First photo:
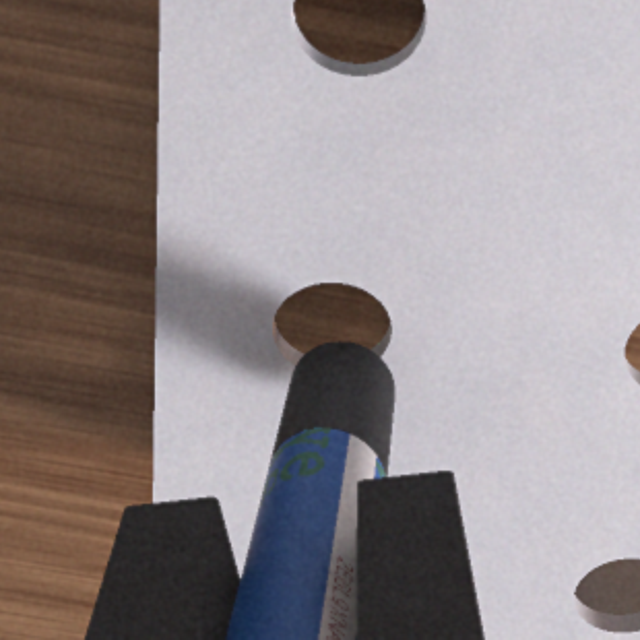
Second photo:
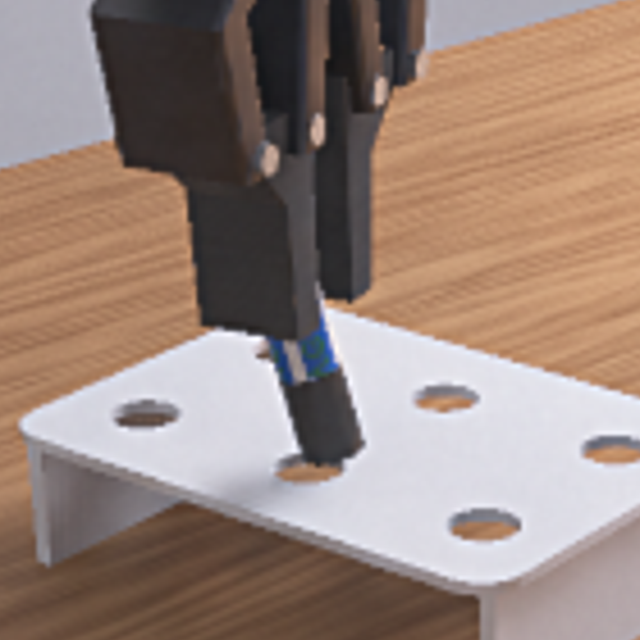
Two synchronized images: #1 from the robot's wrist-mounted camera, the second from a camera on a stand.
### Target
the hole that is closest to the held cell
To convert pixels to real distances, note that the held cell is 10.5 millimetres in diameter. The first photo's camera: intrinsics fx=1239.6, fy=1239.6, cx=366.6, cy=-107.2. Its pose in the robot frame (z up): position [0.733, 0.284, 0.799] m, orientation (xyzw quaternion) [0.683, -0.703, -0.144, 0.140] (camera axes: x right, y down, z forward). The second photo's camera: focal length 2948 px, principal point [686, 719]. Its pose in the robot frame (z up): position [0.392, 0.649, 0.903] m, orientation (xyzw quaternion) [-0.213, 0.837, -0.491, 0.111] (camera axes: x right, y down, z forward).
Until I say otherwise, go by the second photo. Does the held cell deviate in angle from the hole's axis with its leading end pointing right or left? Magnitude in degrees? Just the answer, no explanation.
right, 13°
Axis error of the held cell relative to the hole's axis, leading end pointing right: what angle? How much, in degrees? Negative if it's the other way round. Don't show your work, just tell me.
+13
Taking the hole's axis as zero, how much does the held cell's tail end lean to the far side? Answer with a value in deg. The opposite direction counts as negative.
+4
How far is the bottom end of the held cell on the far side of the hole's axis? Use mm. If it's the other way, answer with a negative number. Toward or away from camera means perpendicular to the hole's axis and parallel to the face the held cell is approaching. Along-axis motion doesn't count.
-1.8
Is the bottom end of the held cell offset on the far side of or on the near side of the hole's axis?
near side
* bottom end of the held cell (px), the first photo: [343, 387]
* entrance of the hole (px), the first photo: [332, 330]
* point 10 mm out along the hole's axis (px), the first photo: [329, 407]
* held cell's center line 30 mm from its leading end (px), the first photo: [304, 611]
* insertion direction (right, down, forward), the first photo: [0.00, -0.39, 0.92]
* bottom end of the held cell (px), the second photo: [334, 454]
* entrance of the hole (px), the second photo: [308, 467]
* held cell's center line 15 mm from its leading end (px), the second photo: [309, 368]
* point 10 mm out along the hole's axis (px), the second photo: [305, 411]
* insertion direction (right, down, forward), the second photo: [-0.02, 0.87, 0.49]
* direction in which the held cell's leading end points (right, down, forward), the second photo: [0.21, 0.87, 0.44]
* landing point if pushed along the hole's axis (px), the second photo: [335, 471]
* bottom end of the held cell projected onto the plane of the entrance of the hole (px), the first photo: [343, 364]
